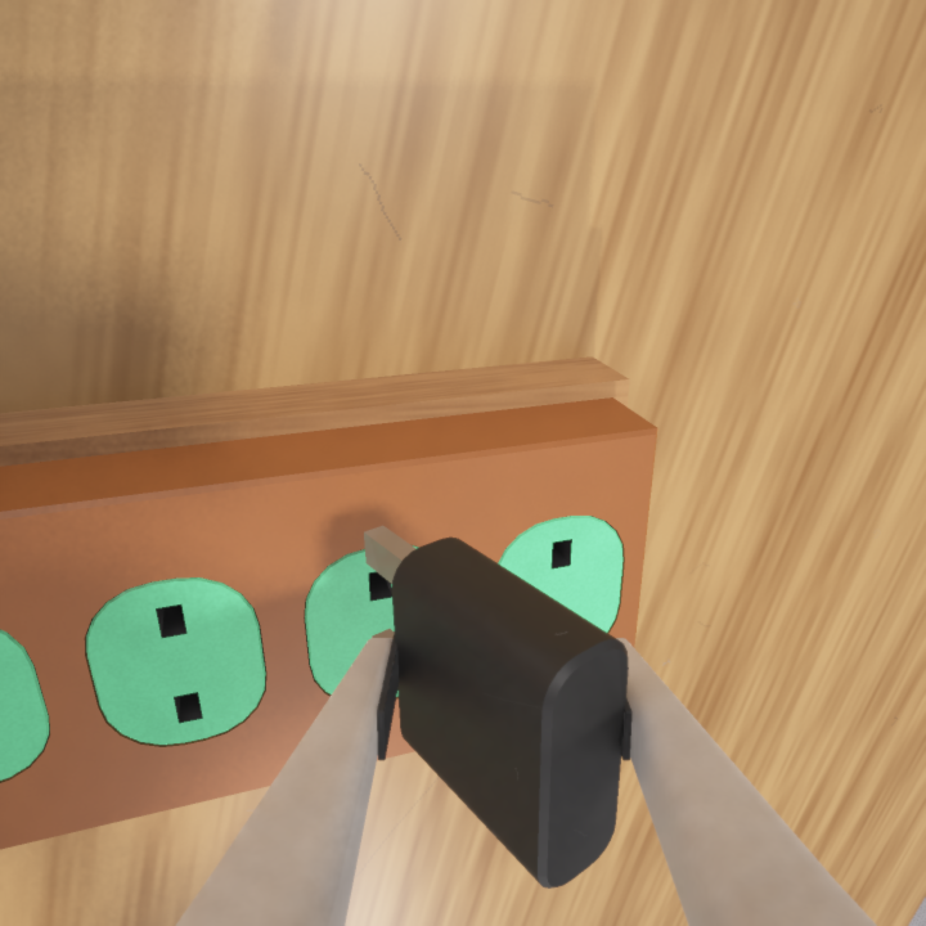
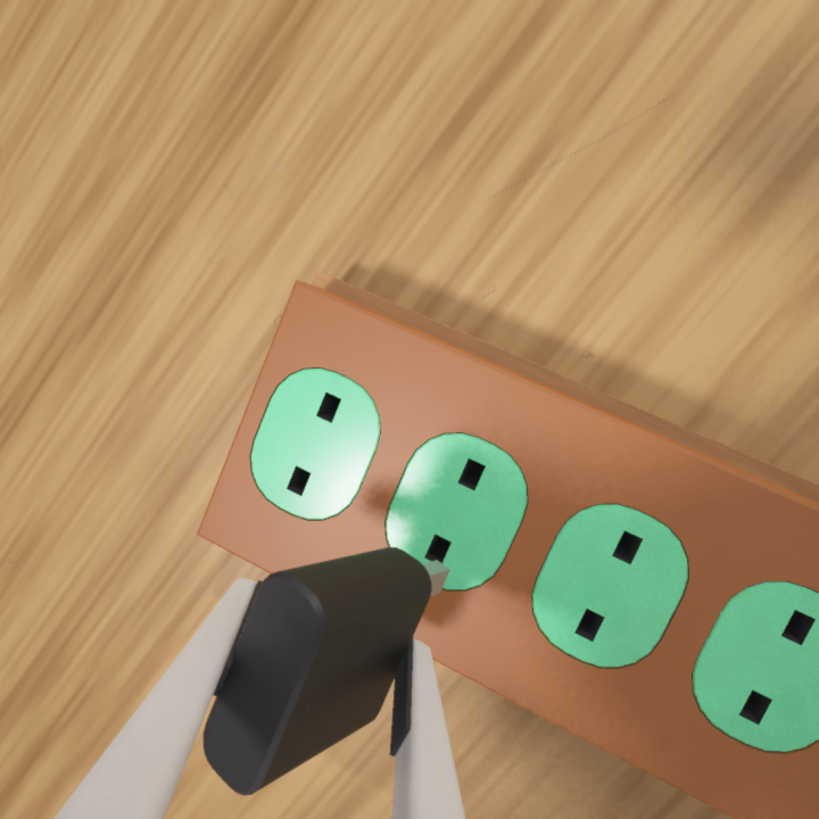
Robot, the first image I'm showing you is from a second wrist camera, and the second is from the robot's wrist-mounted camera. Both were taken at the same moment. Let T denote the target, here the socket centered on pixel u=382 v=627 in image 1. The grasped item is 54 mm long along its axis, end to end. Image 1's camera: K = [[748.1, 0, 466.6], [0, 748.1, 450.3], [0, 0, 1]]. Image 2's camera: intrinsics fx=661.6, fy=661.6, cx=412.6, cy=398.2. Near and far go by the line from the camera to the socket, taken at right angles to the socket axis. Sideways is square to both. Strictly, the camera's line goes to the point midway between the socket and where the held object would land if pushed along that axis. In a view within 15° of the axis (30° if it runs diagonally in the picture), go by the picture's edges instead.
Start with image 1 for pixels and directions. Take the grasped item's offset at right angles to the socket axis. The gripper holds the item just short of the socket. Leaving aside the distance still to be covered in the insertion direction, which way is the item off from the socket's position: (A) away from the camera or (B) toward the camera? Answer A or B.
B

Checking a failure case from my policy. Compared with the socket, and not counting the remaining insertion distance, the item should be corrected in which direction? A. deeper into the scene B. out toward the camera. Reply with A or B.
A

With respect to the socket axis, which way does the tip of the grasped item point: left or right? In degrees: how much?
left, 20 degrees
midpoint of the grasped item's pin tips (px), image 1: (376,595)
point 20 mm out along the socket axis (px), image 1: (403,687)
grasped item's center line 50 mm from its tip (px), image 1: (566,755)
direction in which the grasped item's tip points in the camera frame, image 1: [-0.60, -0.29, 0.74]
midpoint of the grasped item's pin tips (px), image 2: (421,617)
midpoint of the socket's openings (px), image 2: (454,512)
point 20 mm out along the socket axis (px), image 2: (441,531)
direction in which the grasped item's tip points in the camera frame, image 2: [0.52, 0.07, 0.85]
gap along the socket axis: 18.5 mm
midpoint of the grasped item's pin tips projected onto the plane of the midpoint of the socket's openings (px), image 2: (435,591)
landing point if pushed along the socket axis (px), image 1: (359,546)

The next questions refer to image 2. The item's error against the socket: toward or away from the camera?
Away

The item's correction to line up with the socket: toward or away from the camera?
Toward
